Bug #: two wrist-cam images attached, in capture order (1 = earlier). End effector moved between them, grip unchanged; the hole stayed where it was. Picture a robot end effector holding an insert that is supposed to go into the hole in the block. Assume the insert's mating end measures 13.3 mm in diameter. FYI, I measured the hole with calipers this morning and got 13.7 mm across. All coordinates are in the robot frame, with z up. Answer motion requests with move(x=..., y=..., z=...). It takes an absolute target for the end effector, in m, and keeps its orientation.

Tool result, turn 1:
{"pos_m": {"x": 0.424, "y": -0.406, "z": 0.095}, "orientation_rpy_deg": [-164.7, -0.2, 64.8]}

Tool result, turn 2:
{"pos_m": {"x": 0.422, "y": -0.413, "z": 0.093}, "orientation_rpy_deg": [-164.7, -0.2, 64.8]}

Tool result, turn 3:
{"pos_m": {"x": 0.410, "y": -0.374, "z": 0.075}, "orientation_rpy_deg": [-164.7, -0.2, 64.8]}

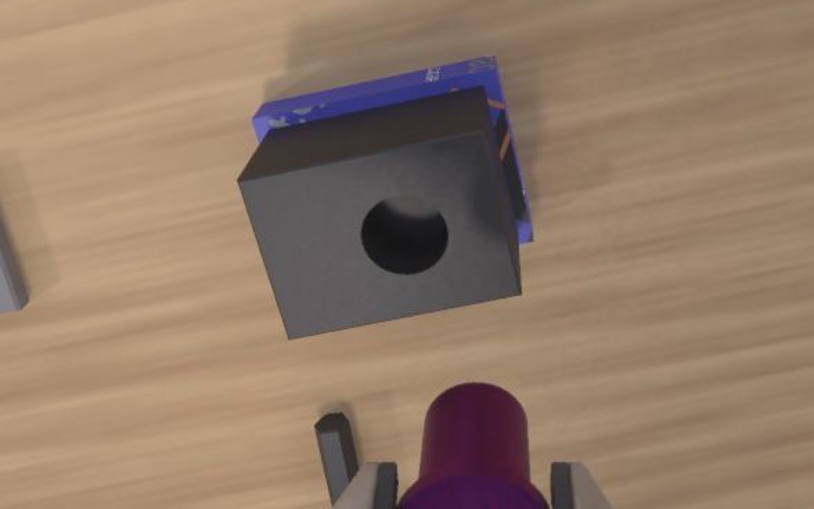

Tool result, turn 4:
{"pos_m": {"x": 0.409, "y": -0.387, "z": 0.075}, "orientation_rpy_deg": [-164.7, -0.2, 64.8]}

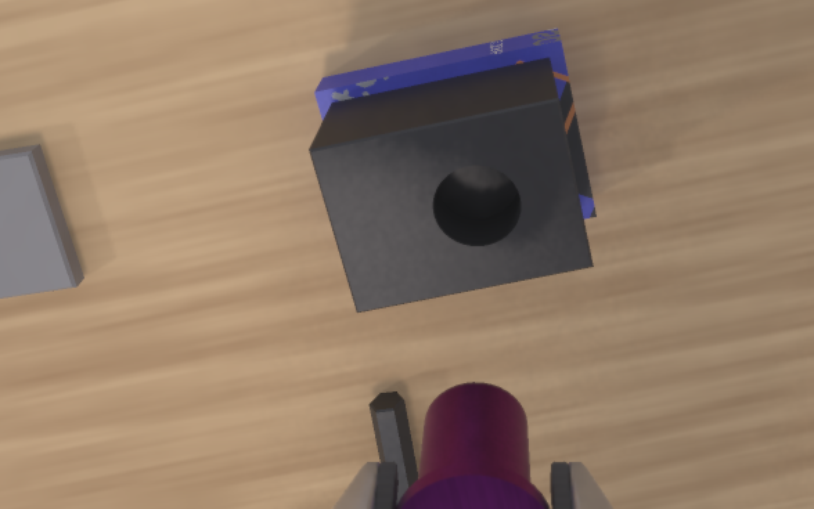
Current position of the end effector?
{"x": 0.409, "y": -0.387, "z": 0.075}
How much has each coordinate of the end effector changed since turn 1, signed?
{"x": -0.015, "y": 0.019, "z": -0.020}
